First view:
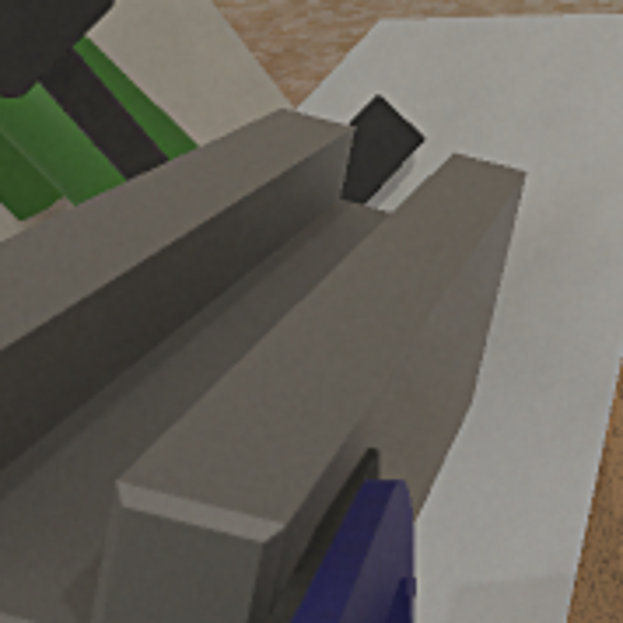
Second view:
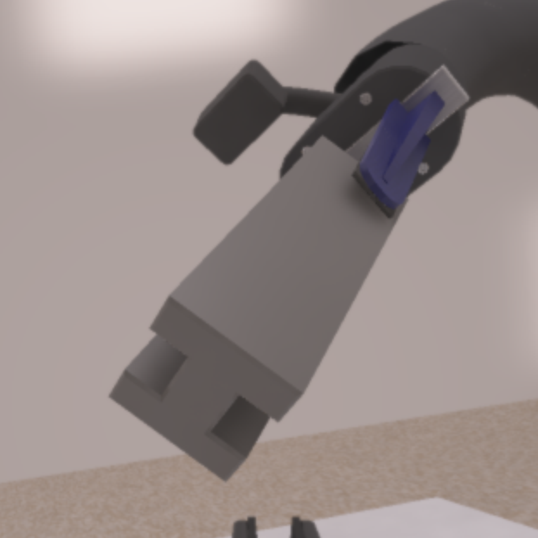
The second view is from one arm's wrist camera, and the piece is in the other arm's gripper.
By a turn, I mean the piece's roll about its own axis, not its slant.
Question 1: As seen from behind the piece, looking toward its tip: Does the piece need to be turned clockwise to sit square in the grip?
no
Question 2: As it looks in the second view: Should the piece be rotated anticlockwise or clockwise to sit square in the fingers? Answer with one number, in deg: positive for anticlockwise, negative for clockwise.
-14
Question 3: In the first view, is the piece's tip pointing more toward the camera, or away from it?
away
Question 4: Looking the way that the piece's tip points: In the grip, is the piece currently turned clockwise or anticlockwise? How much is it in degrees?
clockwise, 14 degrees
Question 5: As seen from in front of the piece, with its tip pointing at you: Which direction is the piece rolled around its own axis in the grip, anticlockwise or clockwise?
anticlockwise
